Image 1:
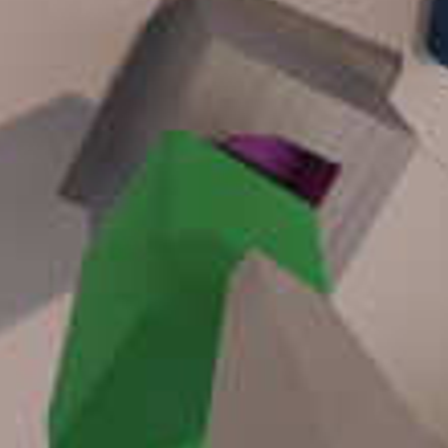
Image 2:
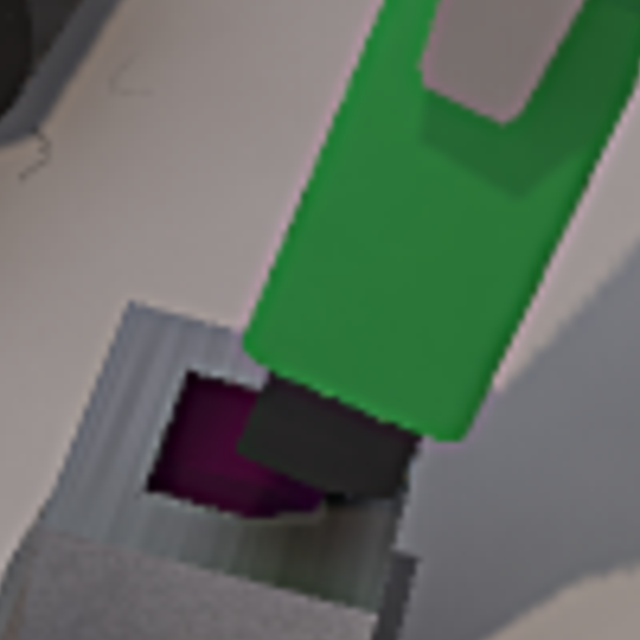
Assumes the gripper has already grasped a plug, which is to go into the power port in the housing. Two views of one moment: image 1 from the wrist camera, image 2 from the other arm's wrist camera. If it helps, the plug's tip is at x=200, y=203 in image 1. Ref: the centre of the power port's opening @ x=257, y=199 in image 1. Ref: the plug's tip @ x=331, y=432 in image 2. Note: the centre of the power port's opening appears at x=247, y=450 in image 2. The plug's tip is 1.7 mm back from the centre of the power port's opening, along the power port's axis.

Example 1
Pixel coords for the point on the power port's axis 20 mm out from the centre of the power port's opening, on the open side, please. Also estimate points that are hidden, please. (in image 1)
x=291, y=280

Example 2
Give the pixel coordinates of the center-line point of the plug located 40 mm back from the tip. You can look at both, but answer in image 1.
x=193, y=384

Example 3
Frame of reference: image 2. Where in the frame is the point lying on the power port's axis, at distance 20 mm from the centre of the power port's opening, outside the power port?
x=294, y=247

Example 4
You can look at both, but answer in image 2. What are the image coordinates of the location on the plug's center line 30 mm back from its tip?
x=468, y=127

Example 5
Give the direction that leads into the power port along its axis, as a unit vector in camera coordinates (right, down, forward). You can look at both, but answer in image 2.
[-0.22, 0.78, 0.59]

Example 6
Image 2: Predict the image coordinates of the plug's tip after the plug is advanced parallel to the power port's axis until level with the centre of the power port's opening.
x=327, y=449

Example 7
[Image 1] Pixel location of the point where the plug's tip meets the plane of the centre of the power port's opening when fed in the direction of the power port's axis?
x=198, y=197

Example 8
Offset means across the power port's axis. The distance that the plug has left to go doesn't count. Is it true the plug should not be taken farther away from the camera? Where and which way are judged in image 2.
Yes

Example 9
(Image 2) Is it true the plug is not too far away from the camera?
No

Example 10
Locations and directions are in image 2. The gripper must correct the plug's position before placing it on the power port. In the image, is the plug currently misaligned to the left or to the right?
To the right

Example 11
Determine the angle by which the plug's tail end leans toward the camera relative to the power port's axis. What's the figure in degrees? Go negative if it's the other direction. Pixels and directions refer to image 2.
-2

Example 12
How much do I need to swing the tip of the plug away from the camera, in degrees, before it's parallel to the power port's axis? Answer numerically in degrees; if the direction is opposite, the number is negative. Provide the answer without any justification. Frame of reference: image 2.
2

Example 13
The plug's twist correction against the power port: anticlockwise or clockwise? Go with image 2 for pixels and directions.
The twist correction is anticlockwise.

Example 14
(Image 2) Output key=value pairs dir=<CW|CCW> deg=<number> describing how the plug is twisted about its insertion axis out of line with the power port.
dir=CW deg=4

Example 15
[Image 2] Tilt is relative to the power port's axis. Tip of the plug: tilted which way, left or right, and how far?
8° to the left

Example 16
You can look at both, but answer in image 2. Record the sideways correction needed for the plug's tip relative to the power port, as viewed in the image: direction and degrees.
Right, 8°

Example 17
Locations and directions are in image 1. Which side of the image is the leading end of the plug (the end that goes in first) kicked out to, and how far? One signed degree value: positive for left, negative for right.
-7°
